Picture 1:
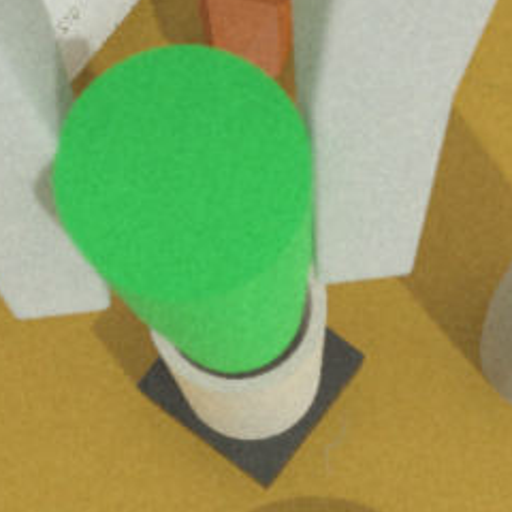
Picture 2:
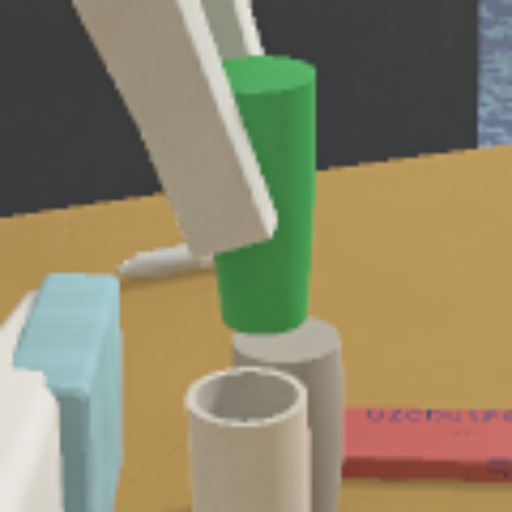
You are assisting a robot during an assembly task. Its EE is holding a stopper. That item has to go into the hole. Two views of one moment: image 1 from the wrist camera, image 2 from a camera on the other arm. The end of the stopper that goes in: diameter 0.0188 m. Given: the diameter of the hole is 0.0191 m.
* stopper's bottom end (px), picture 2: (264,314)
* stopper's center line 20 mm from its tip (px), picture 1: (215,257)
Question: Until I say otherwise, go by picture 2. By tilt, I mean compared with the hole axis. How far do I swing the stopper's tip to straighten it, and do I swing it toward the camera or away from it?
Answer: 2.1°, toward the camera
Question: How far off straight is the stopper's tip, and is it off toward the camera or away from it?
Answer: 2.1°, away from the camera
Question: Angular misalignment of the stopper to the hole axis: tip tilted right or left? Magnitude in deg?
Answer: right, 0.2 degrees
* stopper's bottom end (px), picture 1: (233,303)
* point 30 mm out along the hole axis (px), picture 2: (241,247)
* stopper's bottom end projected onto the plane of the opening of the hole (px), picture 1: (239,333)
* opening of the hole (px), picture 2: (246,395)
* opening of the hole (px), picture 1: (236,304)
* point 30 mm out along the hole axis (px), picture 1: (222,238)
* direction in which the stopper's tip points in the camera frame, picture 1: [0.05, 0.05, 1.00]
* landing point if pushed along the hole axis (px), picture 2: (266,396)
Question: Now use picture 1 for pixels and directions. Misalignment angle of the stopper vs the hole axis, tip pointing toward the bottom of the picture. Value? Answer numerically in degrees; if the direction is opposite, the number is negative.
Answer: -0.4
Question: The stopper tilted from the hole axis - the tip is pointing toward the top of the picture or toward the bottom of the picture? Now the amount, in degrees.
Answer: up, 0.4 degrees
